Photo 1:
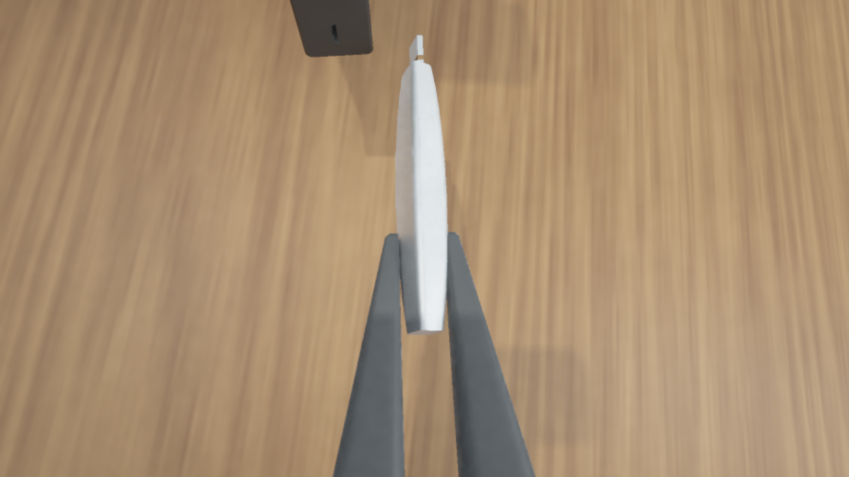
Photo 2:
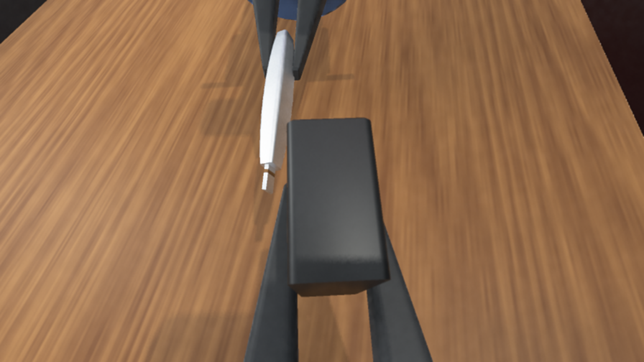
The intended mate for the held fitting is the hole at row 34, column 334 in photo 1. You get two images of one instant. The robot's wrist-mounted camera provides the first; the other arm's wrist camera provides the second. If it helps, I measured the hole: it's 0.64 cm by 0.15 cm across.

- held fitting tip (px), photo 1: (415, 42)
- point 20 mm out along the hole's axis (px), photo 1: (338, 93)
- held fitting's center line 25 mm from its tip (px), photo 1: (417, 117)
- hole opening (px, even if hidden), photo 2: (325, 194)
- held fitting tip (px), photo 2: (267, 191)
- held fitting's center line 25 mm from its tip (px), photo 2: (274, 135)
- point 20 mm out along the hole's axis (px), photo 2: (322, 148)
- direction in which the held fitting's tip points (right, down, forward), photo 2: [-0.04, 0.92, -0.38]
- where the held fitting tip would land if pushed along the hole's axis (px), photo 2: (267, 198)
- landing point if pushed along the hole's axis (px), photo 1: (414, 34)
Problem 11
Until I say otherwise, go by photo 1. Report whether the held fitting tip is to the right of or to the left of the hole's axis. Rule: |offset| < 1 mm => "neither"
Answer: right
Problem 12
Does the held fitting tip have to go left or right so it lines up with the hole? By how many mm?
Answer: 21.9 mm left
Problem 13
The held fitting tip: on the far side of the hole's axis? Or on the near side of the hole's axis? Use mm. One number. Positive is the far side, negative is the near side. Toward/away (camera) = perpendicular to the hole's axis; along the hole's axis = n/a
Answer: 2.1
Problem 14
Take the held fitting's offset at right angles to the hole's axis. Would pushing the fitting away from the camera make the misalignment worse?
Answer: Yes
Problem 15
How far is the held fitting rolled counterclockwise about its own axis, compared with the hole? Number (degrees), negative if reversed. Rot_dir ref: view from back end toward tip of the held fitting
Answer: -25
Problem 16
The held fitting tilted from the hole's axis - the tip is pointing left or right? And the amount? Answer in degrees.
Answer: 5 degrees right
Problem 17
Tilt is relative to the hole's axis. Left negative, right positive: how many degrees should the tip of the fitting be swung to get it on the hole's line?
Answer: -5°
